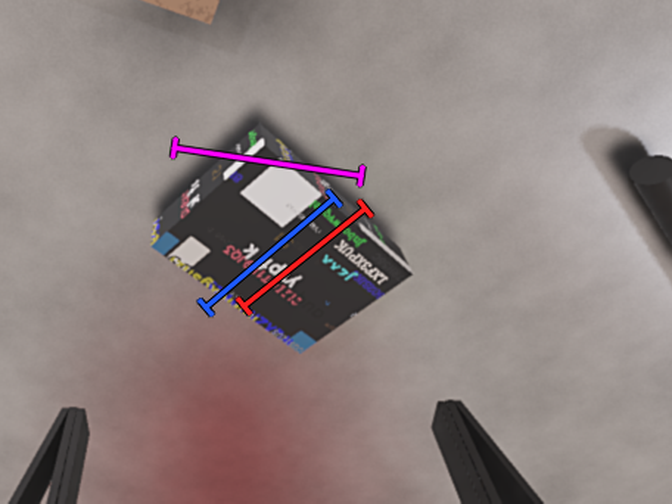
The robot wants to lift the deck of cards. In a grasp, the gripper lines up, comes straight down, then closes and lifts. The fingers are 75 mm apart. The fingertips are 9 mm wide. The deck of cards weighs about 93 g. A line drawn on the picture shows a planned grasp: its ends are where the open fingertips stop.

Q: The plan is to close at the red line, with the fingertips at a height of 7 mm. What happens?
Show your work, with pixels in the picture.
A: Open fingertips: (243, 306) and (365, 208)
Way in: clear.
The fingers overlap it by 11 mm from their tips.
Width at the pads: 65 mm
Once gripped, the pads press on it head-on.
Weight: about 93 g
Center of mass: (281, 247), 13 mm horizontally from the middle of where it's gripped
The pads can hold that.
Answer: It's held firmly, and lifts cleanly.
